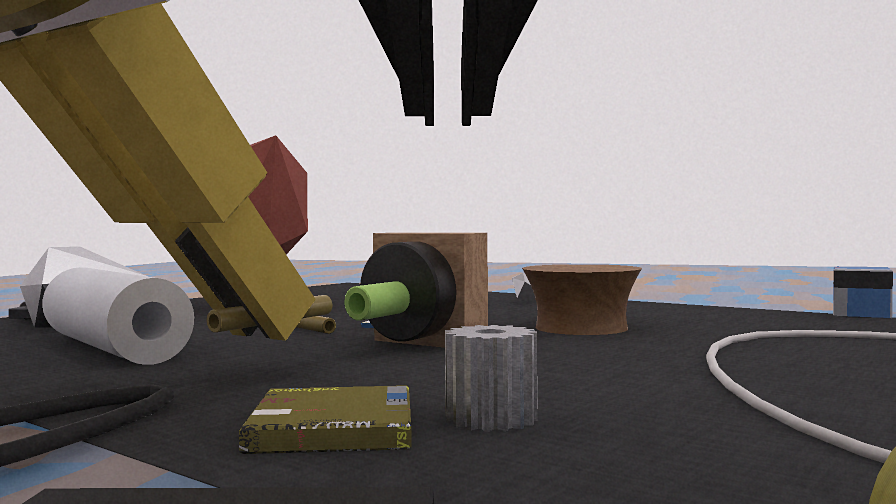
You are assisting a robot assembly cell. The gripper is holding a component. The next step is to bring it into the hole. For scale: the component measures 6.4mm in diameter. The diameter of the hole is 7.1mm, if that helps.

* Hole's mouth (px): (356, 303)
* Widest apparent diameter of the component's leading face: 20 px
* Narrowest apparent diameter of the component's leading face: 15 px
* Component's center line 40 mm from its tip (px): (230, 318)
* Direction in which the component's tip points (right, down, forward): [0.54, -0.04, 0.84]
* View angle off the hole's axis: 41°
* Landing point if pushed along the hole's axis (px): (341, 302)
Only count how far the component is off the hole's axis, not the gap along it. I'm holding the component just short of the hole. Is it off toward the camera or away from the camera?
It's off away from the camera.
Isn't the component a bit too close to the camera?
No
